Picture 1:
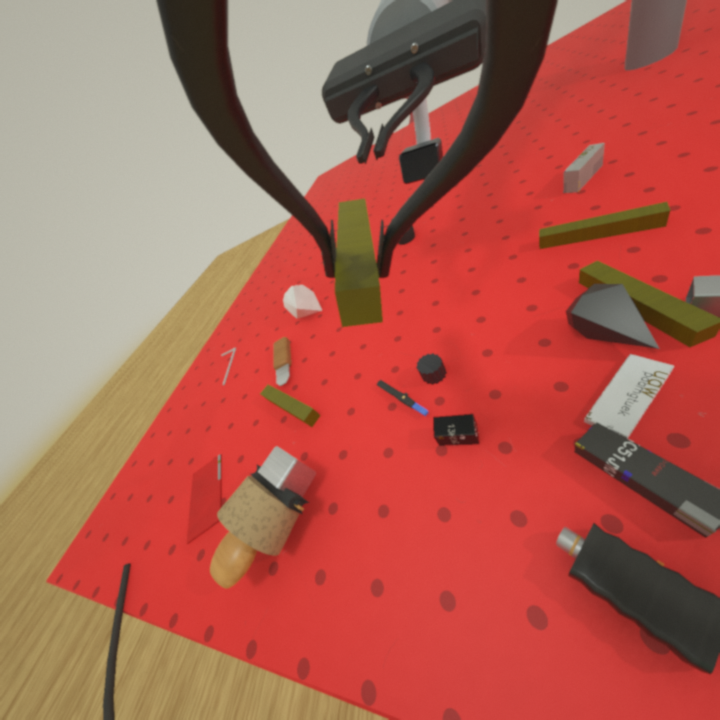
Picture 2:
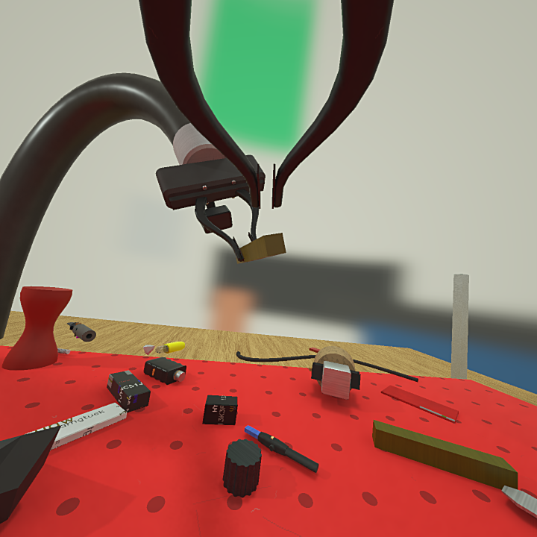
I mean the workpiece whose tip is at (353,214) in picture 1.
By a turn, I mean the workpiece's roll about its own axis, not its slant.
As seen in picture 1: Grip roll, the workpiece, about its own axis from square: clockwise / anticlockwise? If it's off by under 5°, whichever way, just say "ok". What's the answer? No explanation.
Anticlockwise
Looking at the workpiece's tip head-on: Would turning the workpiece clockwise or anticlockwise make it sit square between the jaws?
Anticlockwise
